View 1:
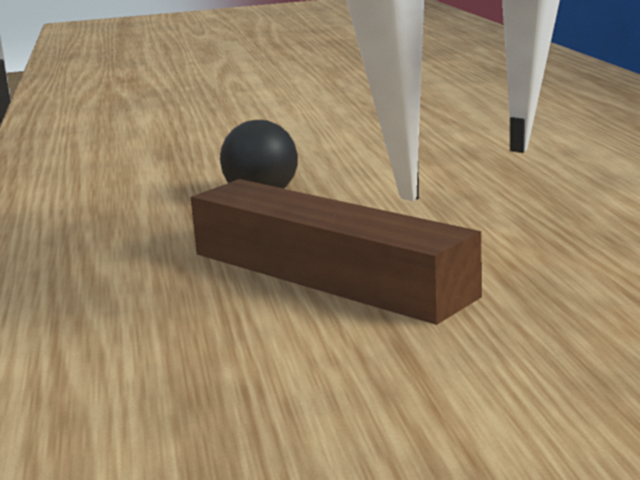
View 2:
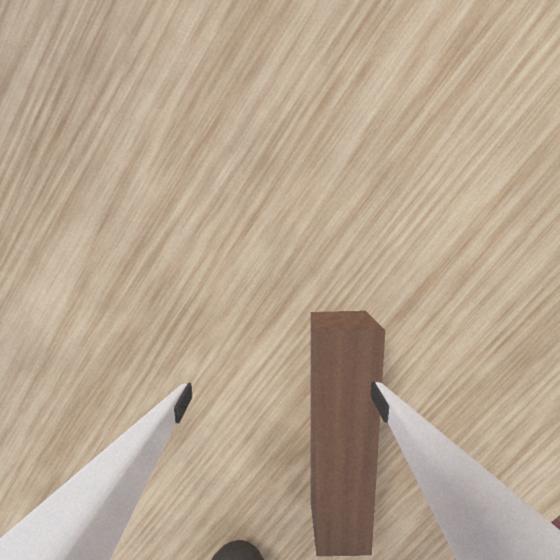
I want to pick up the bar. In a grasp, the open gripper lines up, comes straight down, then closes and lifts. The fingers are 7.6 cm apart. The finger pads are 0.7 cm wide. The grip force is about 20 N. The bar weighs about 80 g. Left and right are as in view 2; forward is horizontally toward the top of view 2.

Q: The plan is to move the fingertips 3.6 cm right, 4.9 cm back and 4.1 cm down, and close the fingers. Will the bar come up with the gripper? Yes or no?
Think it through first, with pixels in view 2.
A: Open fingertips: (277, 418) and (400, 418)
Their height above the table: 0.5 cm
Way in: clear.
The fingers overlap it by 2.4 cm from their tips.
Width at the pads: 3.1 cm
Once gripped, the pads press on it head-on.
Weight: about 80 g
Center of mass: (341, 433), 0.2 cm horizontally from the middle of where it's gripped
The pads can hold that.
Answer: Yes

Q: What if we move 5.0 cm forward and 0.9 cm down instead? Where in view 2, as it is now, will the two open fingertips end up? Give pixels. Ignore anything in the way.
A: (191, 270) and (371, 269)

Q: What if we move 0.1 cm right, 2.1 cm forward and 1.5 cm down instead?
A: (201, 330) and (365, 328)

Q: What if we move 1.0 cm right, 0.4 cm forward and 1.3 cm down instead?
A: (221, 364) and (382, 363)

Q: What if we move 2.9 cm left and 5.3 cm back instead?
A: (139, 490) and (301, 489)

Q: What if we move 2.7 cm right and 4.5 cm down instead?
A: (262, 343) and (390, 342)

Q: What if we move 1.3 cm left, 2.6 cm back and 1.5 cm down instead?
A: (180, 417) and (331, 416)
